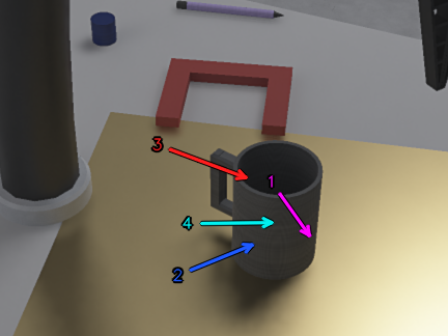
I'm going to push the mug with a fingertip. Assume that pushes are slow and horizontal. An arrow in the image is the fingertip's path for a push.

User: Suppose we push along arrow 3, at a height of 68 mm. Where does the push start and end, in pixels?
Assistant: From (170, 149) to (245, 177)

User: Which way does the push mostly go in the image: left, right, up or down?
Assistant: right

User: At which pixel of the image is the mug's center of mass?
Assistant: (269, 212)

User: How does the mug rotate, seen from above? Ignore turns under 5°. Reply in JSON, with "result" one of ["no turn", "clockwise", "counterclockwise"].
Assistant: {"result": "no turn"}
